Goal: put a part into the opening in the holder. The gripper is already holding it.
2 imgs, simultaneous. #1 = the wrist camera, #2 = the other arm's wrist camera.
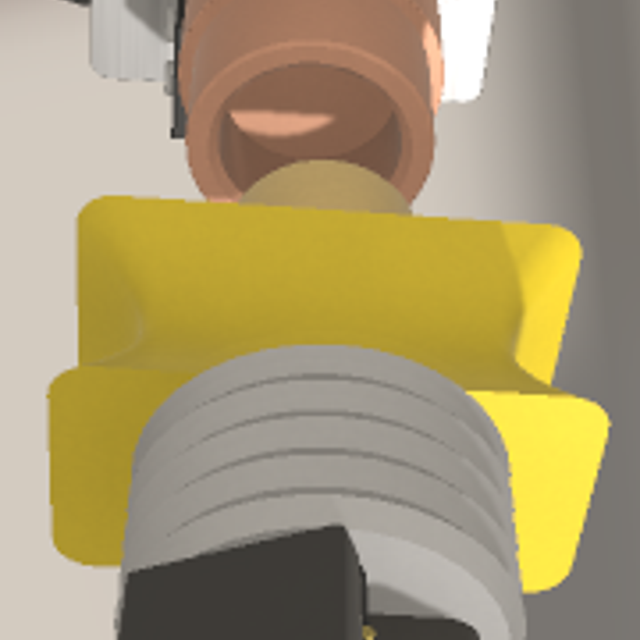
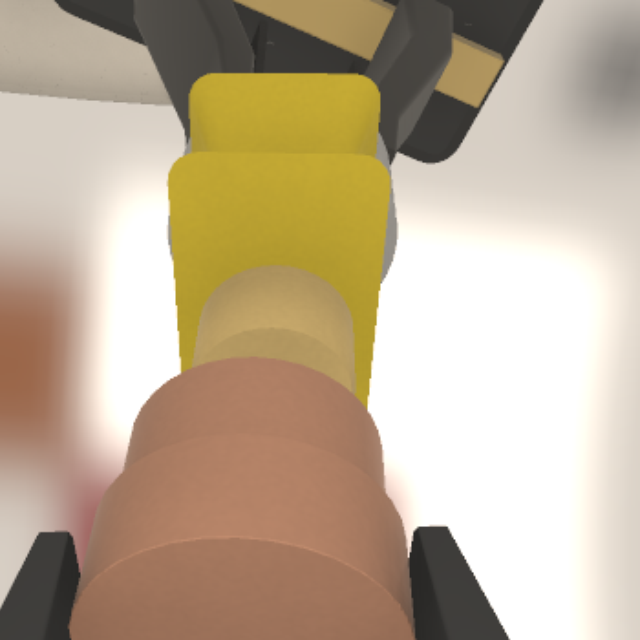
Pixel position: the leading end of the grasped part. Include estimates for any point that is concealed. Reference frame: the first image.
[322, 234]
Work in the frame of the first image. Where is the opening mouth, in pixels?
[310, 150]
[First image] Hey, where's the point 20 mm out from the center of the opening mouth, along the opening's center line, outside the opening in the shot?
[308, 276]
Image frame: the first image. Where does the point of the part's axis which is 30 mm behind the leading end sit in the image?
[320, 454]
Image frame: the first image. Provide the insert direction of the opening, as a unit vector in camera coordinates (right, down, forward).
[0.02, -0.70, 0.72]
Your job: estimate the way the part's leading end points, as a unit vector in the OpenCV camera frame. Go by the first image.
[0.02, -0.70, 0.72]
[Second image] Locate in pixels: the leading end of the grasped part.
[272, 393]
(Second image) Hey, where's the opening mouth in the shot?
[255, 456]
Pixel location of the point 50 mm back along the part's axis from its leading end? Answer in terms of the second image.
[284, 184]
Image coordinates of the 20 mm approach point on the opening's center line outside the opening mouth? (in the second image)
[264, 340]
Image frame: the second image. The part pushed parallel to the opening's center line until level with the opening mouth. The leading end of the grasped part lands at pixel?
[267, 466]
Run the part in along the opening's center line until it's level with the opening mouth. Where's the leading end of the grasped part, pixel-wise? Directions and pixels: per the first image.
[322, 161]
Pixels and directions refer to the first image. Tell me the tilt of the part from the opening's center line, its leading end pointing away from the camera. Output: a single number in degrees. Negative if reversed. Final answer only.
0
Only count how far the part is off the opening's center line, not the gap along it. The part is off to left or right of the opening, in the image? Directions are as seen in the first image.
Right
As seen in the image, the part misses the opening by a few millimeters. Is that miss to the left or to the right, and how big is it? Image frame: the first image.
To the right, 1.3 mm
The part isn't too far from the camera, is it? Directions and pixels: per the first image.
Yes, it is.
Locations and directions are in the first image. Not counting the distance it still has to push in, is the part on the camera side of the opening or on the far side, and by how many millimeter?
On the far side, 1.3 mm.
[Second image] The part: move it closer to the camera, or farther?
Closer
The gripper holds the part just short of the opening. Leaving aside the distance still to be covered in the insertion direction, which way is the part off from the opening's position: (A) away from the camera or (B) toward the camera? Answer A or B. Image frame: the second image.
A
